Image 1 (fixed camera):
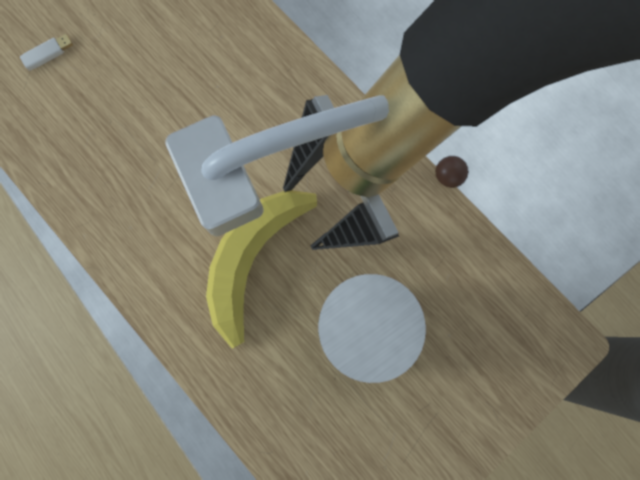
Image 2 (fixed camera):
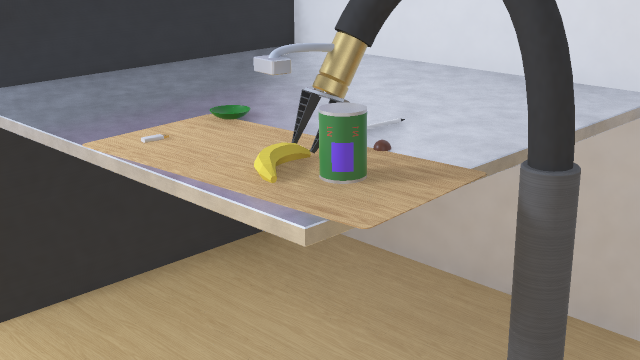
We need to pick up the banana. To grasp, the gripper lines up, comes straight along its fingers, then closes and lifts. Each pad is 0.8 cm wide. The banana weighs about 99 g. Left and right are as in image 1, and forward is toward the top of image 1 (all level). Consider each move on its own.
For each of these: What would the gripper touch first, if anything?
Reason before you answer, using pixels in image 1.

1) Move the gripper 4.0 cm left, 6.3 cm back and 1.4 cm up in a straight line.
Path of the gripper's tip: [300, 217] to [253, 285]
Height above the table: 2.1 cm to 3.5 cm
After 0.1 cm, a finger hits the banana at [289, 191].
Answer: The banana

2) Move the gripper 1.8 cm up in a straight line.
Path of the gripper's tip: [300, 217] to [299, 212]
Height above the table: 2.1 cm to 3.9 cm
Nothing is in the way.
Answer: Nothing

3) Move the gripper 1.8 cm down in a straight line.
Path of the gripper's tip: [300, 217] to [301, 221]
Height above the table: 2.1 cm to 0.3 cm
After 0.1 cm, a finger hits the banana at [289, 191].
Answer: The banana
